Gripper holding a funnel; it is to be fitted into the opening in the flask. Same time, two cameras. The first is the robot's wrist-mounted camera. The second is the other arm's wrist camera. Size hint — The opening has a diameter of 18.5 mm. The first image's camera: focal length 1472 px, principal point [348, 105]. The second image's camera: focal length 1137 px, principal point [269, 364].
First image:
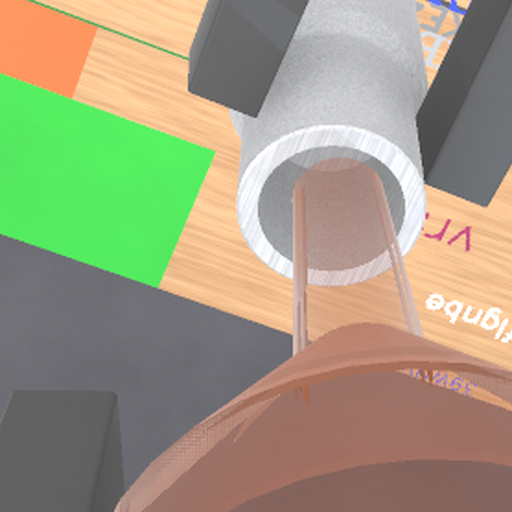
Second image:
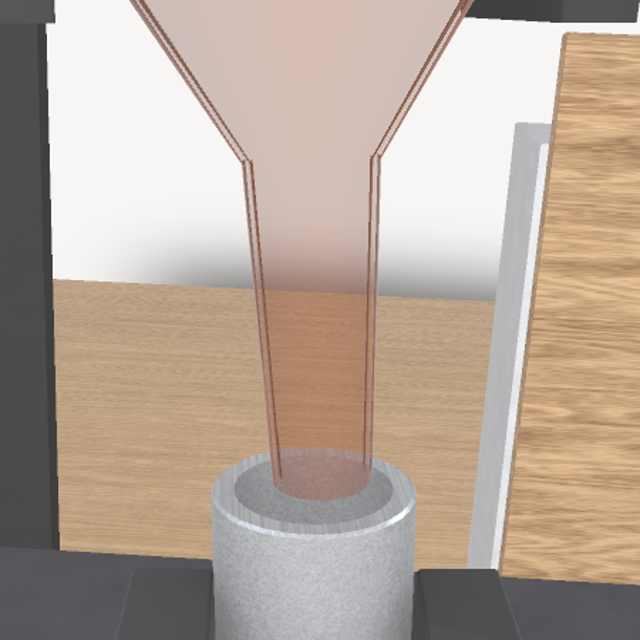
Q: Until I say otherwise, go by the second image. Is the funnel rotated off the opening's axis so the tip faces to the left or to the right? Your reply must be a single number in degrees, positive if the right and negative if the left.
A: 2
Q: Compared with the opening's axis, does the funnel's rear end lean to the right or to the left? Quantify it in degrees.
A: Left, 2°
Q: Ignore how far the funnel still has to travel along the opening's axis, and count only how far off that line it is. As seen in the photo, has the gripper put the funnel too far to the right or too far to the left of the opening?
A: It has put it too far to the right.
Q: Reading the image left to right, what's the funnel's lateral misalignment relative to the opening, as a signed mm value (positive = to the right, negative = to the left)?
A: +1.0 mm
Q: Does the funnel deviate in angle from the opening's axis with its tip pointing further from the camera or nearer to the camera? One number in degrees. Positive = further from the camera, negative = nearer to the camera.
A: 2
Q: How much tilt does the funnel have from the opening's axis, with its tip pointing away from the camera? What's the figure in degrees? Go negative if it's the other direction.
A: 2
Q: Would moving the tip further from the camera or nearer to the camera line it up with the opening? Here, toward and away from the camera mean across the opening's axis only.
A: Further
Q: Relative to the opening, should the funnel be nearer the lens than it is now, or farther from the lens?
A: Farther
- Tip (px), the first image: [338, 197]
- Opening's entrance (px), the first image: [331, 209]
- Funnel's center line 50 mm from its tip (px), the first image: [376, 477]
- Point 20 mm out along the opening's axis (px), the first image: [334, 304]
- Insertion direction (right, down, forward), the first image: [-0.03, -0.47, 0.88]
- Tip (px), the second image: [321, 476]
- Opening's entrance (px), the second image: [313, 487]
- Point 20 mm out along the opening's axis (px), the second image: [314, 322]
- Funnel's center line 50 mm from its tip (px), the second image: [306, 11]
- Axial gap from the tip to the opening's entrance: 3.1 mm
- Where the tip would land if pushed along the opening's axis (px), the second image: [321, 501]
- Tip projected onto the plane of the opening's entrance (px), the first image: [337, 184]
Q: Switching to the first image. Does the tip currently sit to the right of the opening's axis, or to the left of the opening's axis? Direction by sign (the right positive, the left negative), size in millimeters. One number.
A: 0.9
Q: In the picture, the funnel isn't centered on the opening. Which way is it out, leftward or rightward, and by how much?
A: Rightward, 0.9 mm
